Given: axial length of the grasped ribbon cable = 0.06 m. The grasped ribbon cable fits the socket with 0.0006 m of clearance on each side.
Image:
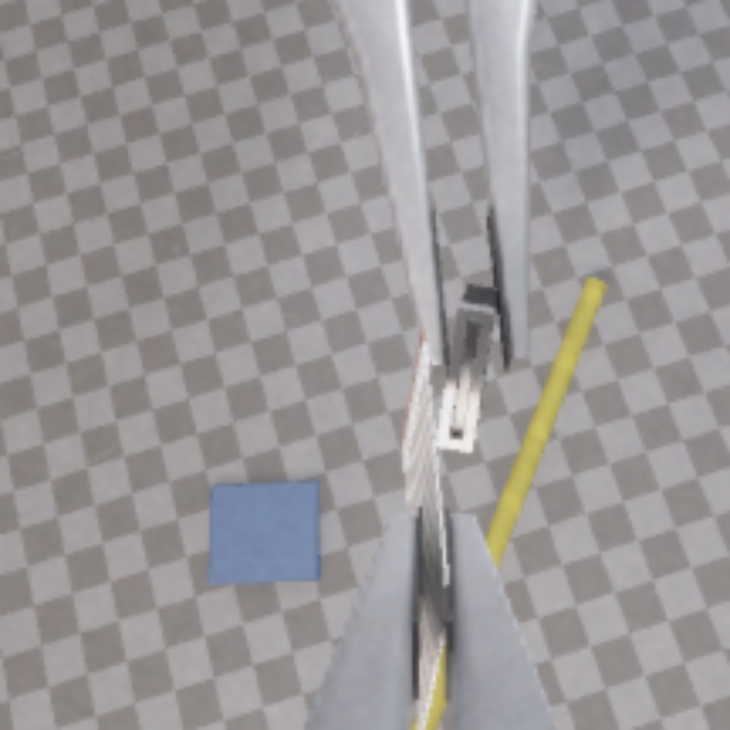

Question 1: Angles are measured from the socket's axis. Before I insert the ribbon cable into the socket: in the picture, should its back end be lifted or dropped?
Lifted
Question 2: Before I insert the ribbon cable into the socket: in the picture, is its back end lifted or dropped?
Dropped
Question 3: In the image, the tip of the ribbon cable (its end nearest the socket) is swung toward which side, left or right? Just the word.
left
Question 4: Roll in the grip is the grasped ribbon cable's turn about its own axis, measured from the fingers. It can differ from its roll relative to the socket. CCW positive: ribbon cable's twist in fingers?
-9°
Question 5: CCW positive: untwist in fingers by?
+9°
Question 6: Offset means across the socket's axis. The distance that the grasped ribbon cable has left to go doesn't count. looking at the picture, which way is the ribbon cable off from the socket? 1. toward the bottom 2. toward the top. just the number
2
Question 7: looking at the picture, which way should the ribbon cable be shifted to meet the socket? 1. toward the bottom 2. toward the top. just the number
1
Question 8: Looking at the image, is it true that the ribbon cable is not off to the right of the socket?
Yes
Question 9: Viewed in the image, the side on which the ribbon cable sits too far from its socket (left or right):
Left
